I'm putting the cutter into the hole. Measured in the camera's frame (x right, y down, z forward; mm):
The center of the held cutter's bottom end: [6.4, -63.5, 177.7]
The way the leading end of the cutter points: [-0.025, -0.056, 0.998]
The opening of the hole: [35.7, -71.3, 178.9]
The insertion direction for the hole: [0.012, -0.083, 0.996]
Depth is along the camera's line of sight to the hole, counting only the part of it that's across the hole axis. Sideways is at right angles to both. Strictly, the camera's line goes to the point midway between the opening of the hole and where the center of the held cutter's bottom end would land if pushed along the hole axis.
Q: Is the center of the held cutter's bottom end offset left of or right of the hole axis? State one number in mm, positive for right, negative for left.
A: -25

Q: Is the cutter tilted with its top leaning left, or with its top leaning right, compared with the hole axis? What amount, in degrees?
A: 1° right

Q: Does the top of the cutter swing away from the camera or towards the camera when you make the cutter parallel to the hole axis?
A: towards

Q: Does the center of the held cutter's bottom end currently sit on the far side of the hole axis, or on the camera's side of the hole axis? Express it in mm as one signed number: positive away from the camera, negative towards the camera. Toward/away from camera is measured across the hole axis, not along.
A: -17
